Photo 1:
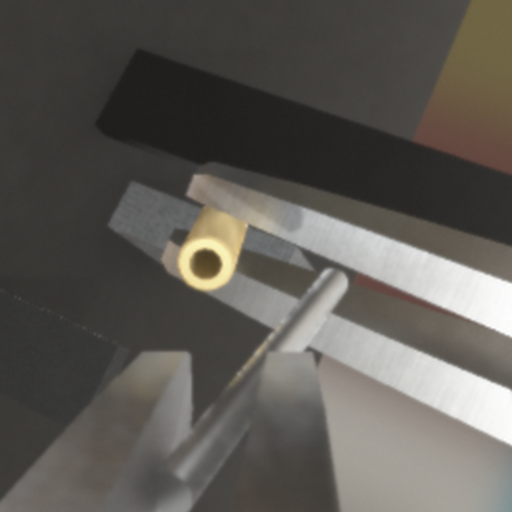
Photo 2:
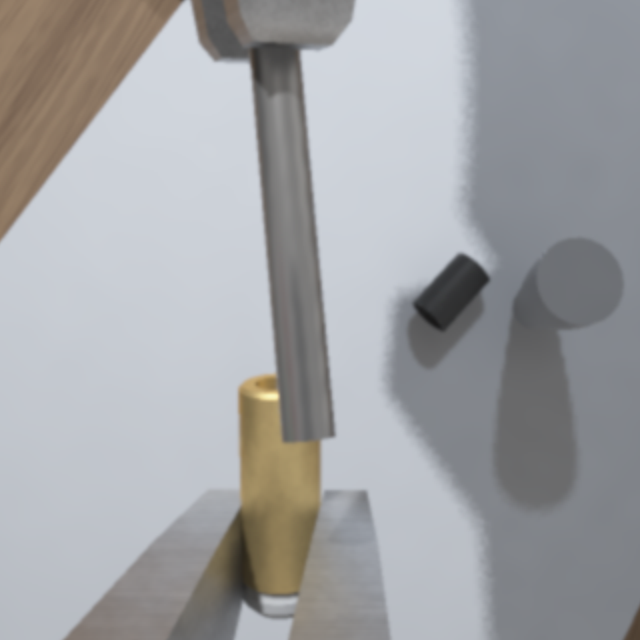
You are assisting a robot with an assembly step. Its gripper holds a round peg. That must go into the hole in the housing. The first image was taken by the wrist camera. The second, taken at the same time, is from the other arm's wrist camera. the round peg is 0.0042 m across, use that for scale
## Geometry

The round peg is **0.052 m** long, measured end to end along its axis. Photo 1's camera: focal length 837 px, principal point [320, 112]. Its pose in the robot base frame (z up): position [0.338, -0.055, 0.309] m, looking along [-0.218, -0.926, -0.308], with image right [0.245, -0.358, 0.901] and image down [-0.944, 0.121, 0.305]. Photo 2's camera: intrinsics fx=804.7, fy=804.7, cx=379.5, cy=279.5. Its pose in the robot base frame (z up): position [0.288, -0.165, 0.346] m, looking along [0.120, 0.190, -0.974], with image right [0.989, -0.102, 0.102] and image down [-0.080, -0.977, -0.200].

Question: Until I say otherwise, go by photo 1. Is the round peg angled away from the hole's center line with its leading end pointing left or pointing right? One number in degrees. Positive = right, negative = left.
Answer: 16
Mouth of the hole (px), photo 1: [205, 264]
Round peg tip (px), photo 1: [333, 282]
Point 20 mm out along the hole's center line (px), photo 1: [182, 319]
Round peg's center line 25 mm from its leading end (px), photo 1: [276, 356]
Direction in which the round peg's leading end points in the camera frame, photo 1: [0.28, -0.15, 0.95]
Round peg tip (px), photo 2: [308, 439]
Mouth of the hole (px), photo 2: [279, 383]
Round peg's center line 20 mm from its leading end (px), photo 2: [287, 190]
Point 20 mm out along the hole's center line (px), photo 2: [276, 183]
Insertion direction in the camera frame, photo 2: [0.00, 0.99, 0.15]
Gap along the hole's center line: 0.7 mm
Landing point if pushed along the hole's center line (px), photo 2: [309, 448]
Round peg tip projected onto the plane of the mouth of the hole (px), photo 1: [333, 280]
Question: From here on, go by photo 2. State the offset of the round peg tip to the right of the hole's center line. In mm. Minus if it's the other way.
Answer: 2.5
